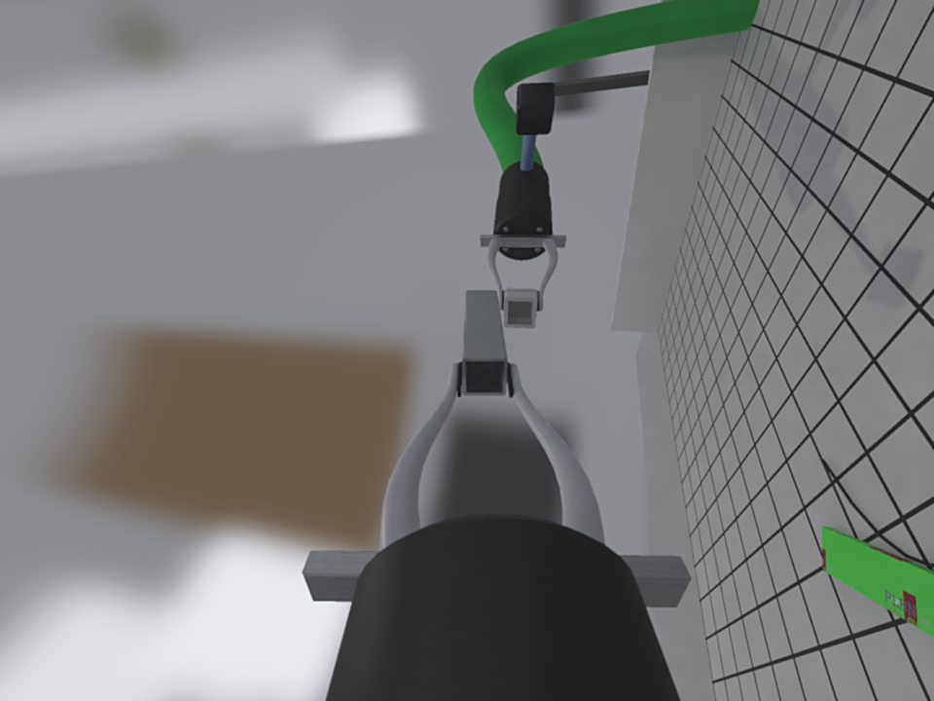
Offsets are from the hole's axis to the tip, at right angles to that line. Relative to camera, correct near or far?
Far
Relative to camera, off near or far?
Near
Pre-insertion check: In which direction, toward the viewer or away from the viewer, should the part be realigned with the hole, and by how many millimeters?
Away from the viewer, 23.0 mm
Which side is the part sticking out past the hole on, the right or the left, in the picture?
left
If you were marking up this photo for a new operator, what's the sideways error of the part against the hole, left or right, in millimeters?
Left, 28.8 mm
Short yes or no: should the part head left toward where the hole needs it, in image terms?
No
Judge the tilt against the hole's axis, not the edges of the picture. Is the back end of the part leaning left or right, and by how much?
Right, 7°
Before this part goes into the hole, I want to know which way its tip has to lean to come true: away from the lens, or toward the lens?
Away from the lens
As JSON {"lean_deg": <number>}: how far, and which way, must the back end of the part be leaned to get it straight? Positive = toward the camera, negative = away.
{"lean_deg": 5}
